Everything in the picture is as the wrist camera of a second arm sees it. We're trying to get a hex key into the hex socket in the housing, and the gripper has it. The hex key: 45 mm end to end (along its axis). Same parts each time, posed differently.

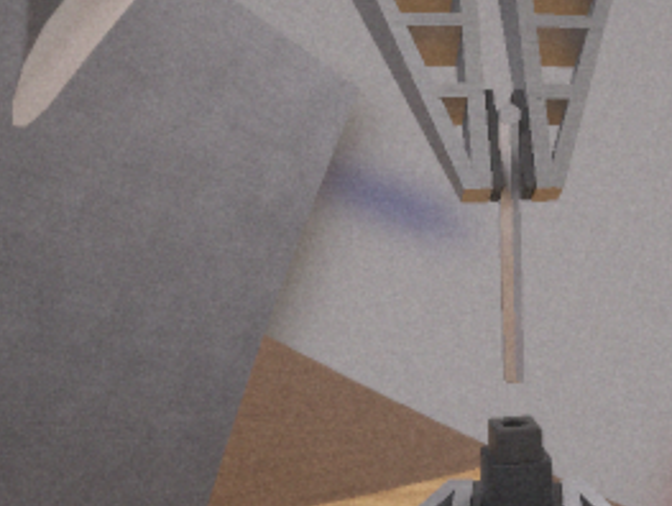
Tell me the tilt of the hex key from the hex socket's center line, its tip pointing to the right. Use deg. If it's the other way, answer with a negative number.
0

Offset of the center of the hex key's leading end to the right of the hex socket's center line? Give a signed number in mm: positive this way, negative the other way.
0

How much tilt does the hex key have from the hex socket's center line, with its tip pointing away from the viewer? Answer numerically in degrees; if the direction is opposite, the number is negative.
0

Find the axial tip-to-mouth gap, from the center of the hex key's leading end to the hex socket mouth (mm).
7 mm

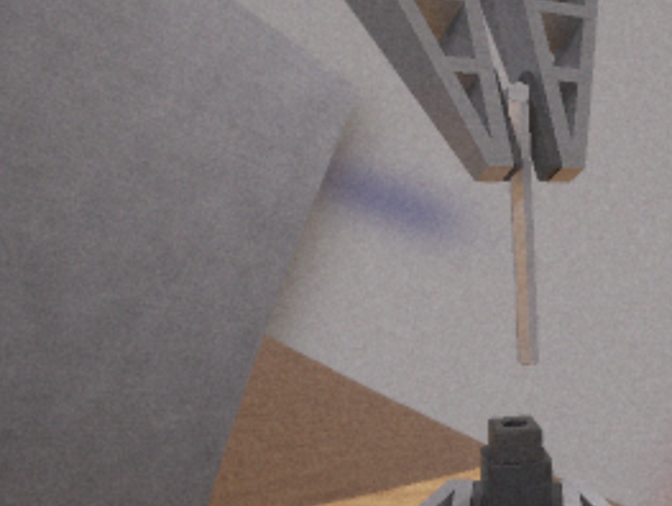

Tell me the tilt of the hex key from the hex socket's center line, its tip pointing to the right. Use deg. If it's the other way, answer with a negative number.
1

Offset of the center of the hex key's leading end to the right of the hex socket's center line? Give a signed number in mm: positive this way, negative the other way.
2

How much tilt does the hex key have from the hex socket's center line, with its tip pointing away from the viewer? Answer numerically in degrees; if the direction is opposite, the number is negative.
3

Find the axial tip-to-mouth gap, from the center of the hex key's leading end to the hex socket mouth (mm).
10 mm

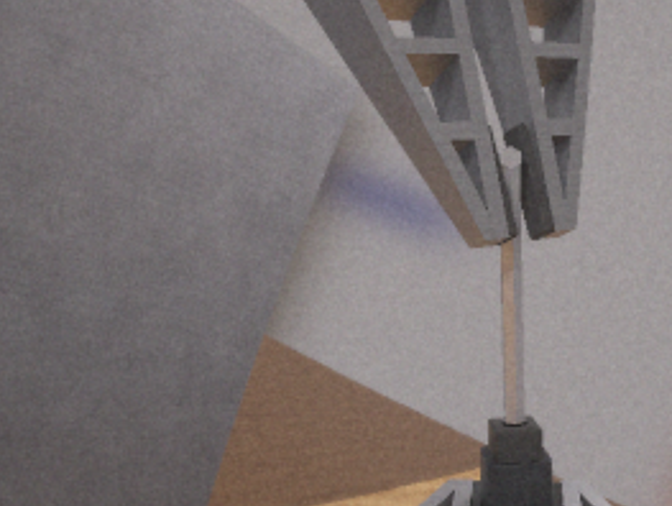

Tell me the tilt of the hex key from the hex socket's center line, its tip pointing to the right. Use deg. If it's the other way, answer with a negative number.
0

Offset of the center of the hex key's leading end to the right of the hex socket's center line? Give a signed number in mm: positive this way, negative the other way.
0

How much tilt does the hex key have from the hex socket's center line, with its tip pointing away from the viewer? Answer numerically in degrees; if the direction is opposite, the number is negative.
0

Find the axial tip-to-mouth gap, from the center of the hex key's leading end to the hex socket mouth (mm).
0 mm
